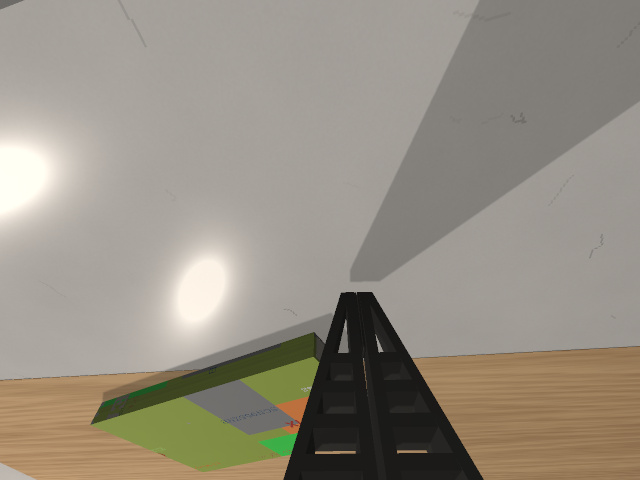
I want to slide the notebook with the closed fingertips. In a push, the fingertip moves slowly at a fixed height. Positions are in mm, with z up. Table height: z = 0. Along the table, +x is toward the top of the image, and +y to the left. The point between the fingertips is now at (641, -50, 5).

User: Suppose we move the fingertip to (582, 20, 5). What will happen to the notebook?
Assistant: It slides along with almost no turn.

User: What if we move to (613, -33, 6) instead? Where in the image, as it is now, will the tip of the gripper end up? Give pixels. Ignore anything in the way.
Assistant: (308, 344)

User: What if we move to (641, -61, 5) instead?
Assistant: (386, 298)
